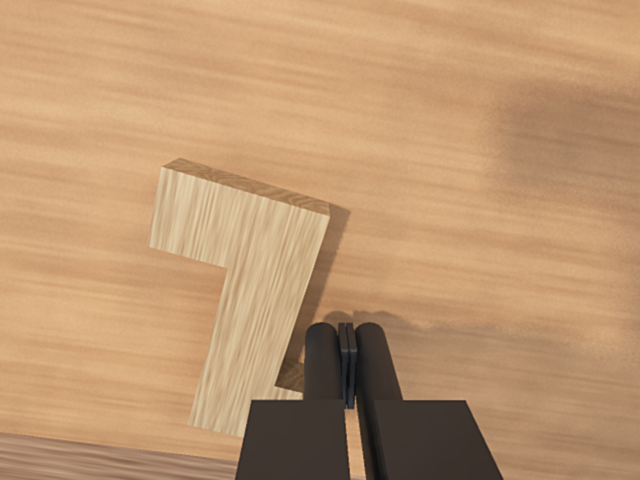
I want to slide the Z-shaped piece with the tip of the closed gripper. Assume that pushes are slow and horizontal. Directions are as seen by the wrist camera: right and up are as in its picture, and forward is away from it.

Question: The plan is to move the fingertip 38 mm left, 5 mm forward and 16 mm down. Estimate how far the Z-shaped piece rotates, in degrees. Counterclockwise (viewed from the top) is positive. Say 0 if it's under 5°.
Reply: -33

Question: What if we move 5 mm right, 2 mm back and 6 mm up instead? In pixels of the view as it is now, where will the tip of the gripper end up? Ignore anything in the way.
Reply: [359, 333]

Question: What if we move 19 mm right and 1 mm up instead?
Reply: [400, 346]
